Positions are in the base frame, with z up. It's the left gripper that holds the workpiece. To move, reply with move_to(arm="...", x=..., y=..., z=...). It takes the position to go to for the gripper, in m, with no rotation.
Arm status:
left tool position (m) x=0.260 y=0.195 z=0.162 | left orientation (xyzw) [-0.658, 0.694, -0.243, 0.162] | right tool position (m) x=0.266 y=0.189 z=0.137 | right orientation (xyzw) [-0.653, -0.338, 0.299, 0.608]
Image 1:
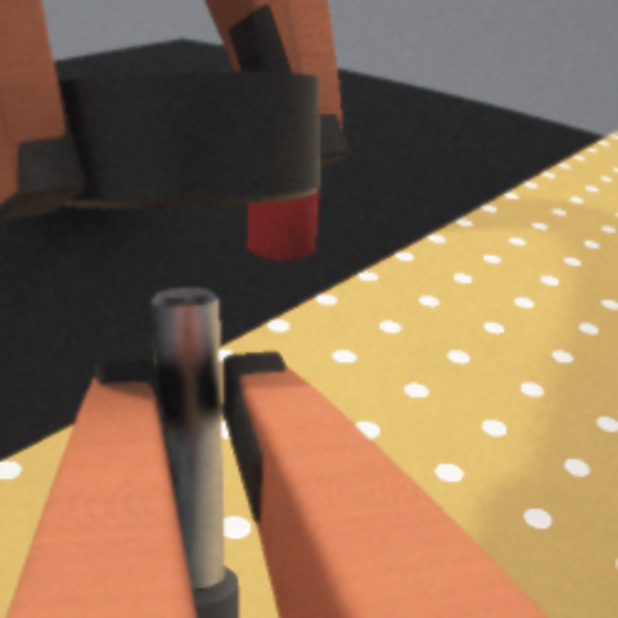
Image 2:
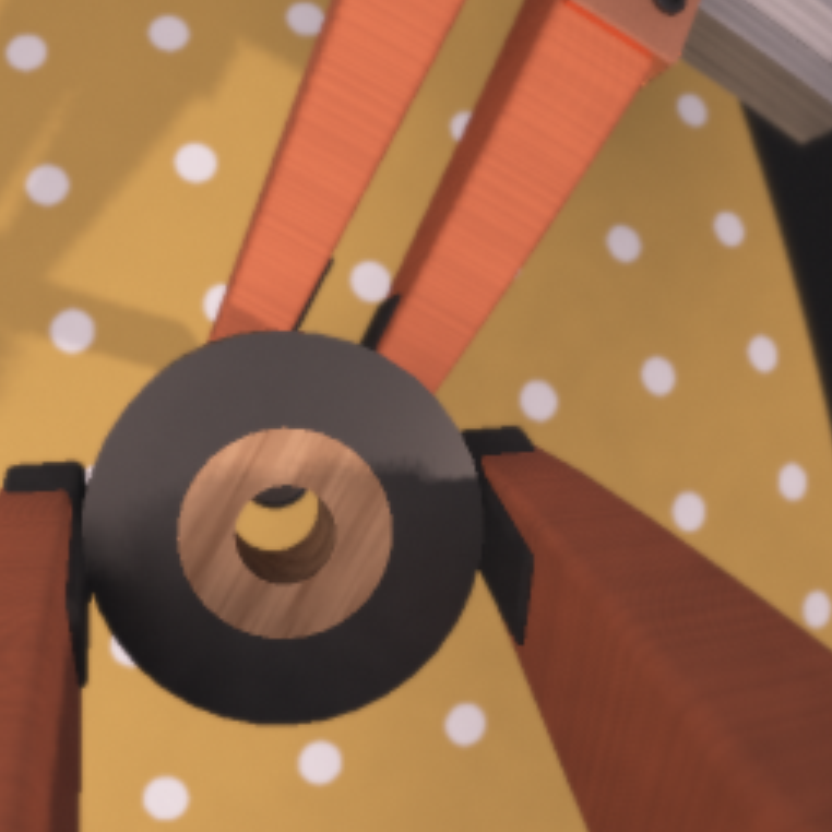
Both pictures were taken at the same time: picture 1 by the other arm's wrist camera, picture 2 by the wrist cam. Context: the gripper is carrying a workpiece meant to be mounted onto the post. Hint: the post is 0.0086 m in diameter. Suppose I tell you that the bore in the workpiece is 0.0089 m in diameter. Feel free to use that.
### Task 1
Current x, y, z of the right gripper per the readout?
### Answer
x=0.266 y=0.189 z=0.137
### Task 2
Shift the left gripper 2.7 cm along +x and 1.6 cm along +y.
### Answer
move_to(arm="left", x=0.287, y=0.211, z=0.162)
